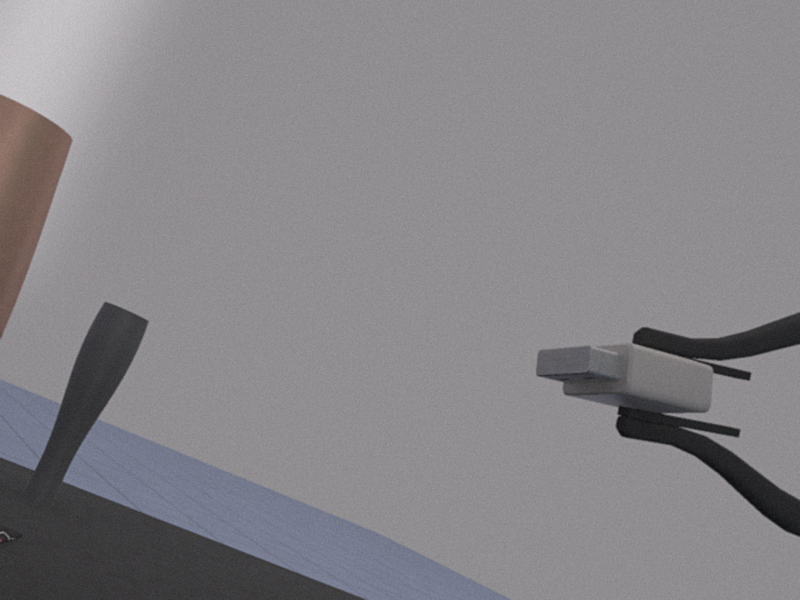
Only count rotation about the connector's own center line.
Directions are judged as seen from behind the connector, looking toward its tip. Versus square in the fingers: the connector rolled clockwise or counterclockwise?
clockwise
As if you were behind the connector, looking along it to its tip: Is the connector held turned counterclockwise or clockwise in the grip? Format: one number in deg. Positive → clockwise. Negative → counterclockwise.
10
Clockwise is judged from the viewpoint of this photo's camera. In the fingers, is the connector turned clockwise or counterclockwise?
counterclockwise
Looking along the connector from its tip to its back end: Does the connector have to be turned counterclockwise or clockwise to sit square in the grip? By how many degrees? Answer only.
10° clockwise
